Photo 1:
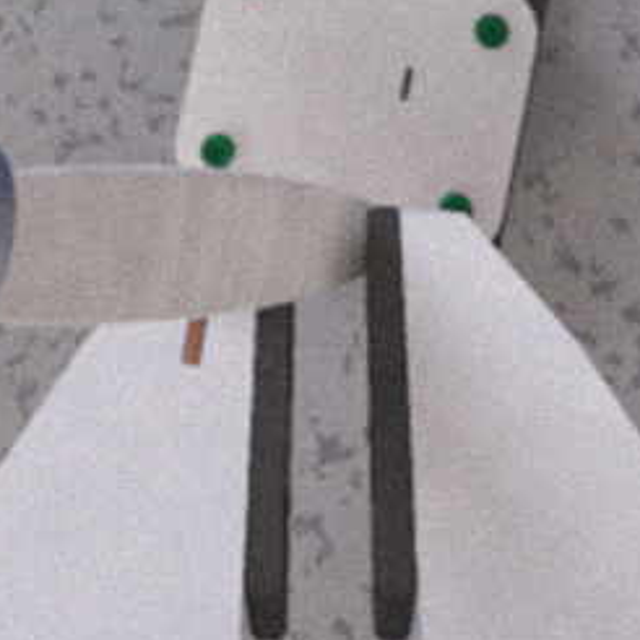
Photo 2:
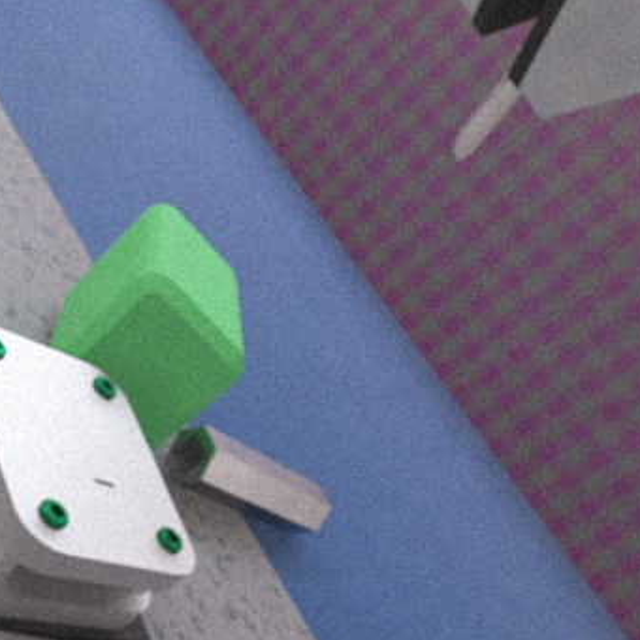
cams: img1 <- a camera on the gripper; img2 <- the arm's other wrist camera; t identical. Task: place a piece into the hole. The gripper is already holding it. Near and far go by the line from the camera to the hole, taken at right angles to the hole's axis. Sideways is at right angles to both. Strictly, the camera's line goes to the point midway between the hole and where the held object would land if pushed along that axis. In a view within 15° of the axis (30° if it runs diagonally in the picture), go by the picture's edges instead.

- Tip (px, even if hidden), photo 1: [401, 236]
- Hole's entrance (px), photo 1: [406, 84]
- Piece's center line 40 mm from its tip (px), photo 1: [132, 242]
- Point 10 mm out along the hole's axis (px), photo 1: [402, 99]
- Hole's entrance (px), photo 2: [104, 483]
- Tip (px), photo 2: [454, 155]
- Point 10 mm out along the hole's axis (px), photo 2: [151, 436]
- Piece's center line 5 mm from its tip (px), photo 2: [491, 111]
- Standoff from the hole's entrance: 56.3 mm
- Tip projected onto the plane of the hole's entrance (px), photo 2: [103, 495]
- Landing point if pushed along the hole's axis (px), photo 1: [424, 98]

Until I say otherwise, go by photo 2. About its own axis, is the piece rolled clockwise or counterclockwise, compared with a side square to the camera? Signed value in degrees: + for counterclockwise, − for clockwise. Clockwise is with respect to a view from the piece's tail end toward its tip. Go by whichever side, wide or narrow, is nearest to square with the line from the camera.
-32

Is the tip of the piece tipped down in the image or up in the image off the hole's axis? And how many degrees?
Down, 7°

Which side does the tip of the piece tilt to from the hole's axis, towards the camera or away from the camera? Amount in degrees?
Towards, 20°

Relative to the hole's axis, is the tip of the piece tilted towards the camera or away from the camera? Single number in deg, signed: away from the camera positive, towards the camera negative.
-20

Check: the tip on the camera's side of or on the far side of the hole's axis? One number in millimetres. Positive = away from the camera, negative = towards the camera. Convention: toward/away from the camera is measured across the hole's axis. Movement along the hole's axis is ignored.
-2.5

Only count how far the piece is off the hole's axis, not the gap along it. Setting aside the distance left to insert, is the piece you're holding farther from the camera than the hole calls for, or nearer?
Nearer

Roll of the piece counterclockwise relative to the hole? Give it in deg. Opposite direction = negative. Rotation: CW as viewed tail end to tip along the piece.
6
